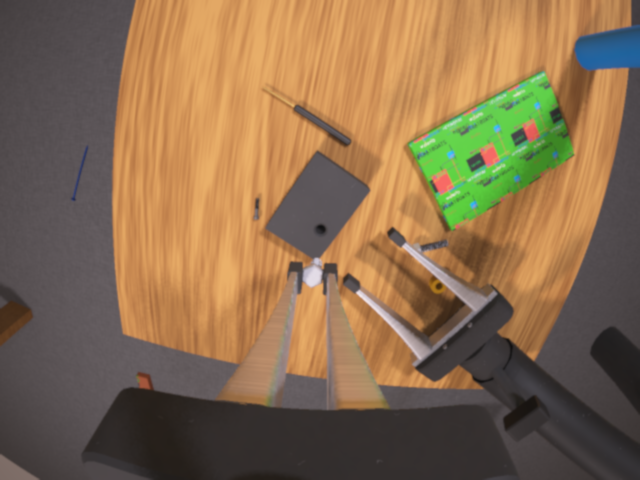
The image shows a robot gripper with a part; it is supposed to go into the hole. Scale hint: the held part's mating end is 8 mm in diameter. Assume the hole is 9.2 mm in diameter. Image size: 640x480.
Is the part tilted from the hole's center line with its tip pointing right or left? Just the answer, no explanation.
right
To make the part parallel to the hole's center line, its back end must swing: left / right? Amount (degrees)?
right, 3°
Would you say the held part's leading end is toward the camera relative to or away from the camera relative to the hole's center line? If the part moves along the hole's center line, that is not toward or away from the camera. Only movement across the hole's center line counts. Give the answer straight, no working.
away
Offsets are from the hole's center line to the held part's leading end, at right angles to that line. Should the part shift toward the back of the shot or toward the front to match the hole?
Toward the front
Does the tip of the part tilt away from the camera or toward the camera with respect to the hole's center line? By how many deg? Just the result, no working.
away, 11°
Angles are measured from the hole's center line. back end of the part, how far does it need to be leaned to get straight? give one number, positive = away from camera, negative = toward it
+11°
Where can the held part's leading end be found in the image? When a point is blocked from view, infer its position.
(316, 263)
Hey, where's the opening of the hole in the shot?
(320, 230)
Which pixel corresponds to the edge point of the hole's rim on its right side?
(325, 230)
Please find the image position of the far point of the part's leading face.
(316, 268)
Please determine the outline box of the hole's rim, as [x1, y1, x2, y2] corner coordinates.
[315, 225, 325, 234]
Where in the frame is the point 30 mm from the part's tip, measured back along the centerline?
(313, 274)
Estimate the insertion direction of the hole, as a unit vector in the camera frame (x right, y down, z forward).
[0.00, -0.33, 0.94]
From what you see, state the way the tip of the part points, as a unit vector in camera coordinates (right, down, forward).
[0.05, -0.14, 0.99]
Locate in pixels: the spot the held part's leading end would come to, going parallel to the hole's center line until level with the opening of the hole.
(318, 232)
